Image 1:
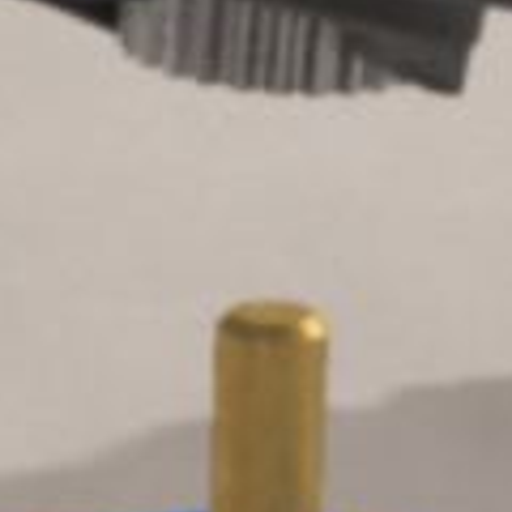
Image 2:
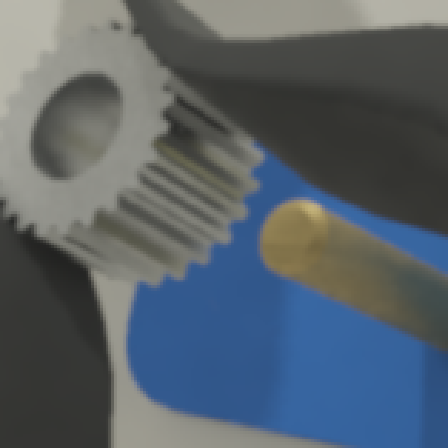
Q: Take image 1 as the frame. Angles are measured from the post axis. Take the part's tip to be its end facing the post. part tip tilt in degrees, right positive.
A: -4
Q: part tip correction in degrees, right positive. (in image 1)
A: 4
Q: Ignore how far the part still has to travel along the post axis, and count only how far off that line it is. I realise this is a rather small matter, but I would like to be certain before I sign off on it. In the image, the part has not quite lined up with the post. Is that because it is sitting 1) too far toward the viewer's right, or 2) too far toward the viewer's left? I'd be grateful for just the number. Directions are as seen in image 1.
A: 2
